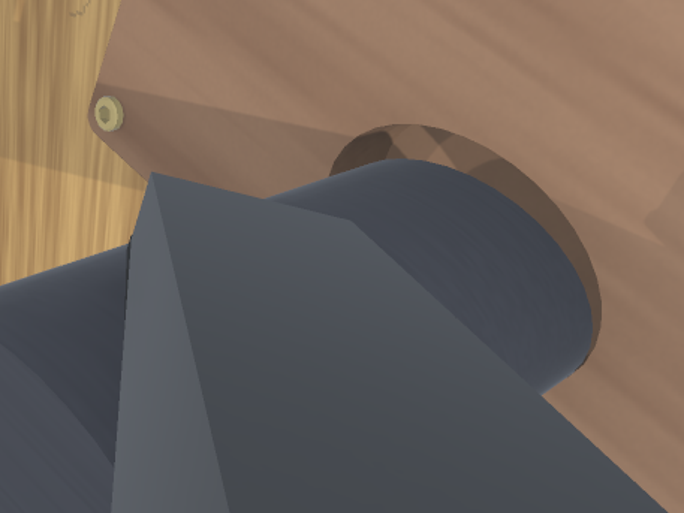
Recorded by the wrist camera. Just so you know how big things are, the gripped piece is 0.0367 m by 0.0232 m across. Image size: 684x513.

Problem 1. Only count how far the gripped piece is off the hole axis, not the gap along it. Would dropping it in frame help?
No

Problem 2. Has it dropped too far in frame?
Yes

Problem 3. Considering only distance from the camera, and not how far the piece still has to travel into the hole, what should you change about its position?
Move it farther from the camera

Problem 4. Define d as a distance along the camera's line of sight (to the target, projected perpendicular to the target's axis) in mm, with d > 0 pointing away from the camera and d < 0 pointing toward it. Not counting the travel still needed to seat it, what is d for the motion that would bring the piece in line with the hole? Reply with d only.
1.0

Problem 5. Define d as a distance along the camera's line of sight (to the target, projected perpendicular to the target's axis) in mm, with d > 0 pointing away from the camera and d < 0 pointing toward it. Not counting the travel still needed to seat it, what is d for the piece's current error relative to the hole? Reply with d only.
-1.0

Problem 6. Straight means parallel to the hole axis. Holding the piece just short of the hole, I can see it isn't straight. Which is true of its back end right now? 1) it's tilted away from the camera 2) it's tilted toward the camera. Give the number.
1

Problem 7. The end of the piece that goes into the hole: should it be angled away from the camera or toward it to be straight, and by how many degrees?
Away from the camera, 3°

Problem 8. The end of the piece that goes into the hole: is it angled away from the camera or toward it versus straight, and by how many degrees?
Toward the camera, 3°

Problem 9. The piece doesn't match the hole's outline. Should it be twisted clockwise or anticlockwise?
clockwise
